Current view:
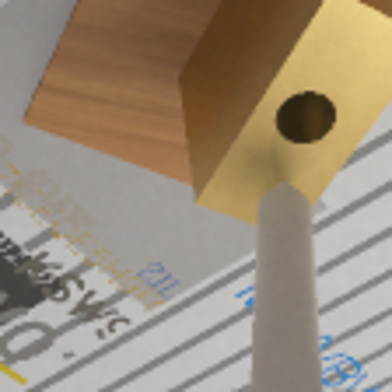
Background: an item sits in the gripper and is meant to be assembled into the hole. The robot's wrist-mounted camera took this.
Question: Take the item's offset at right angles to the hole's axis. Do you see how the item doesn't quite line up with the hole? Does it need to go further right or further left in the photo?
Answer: It needs to go further right.
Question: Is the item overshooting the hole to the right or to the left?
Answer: left
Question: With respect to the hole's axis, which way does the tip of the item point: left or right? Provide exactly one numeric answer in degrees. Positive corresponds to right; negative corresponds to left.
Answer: 6
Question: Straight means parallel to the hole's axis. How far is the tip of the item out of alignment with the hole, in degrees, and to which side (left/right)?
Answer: 6 degrees, right
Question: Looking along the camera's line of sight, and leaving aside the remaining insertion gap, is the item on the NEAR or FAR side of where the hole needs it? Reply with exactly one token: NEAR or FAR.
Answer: FAR
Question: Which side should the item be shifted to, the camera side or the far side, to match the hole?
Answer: The camera side, 17.6 mm.
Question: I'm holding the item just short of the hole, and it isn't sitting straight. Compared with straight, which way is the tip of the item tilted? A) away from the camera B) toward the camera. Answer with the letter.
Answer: A
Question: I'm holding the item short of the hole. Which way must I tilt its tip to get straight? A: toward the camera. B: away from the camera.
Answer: A
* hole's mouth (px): (306,118)
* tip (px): (284,187)
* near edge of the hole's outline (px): (299,92)
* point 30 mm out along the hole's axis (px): (328,194)
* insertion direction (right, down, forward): [-0.17, -0.70, 0.70]
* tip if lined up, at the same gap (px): (307,122)
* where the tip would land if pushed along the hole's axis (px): (283,182)
